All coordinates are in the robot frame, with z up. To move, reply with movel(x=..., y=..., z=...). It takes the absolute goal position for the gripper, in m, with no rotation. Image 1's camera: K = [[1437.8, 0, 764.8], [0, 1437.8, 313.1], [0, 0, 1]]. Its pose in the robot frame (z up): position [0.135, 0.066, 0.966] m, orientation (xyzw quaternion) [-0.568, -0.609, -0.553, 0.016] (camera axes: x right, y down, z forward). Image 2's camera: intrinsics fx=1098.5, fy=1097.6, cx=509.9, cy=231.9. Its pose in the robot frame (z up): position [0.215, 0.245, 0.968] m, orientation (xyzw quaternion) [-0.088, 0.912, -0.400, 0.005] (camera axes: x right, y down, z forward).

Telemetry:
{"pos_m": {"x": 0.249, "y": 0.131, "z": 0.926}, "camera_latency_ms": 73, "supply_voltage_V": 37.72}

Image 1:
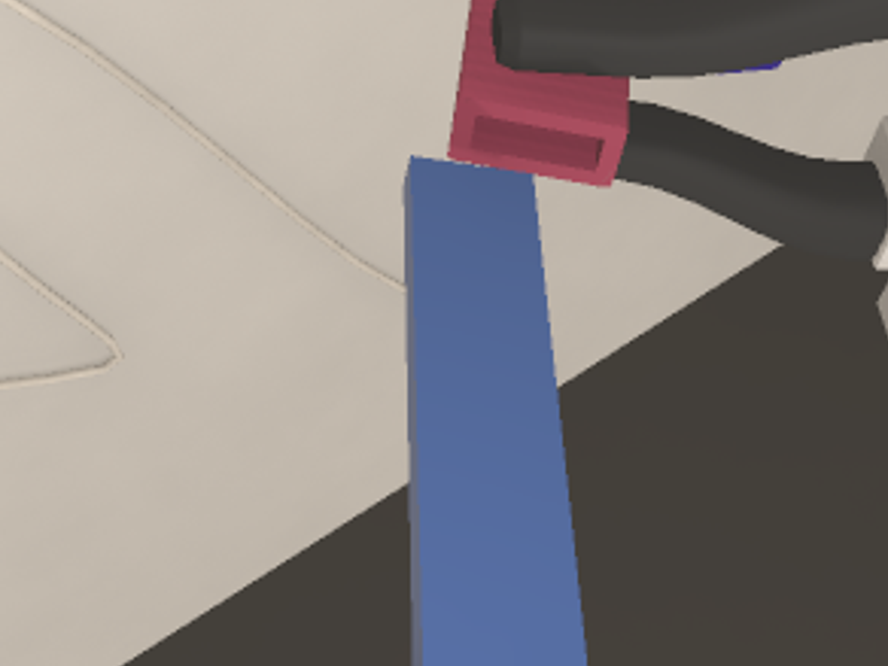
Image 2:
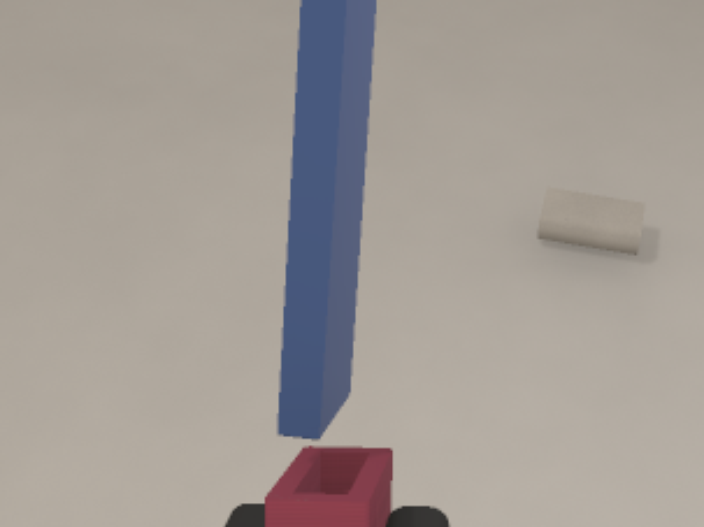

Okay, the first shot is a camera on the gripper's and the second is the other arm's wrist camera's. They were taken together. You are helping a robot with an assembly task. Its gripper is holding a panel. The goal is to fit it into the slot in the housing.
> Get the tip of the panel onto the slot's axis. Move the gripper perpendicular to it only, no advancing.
movel(x=0.245, y=0.136, z=0.931)
